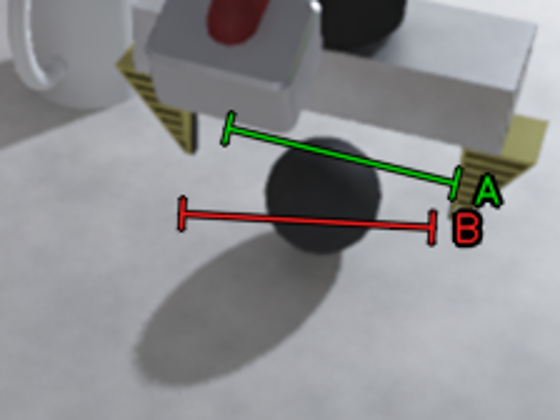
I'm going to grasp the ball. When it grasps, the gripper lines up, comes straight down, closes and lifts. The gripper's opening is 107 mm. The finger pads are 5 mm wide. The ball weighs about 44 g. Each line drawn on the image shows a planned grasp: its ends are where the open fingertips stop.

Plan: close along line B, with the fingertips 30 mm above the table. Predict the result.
A finger catches its edge, and pushes it aside.
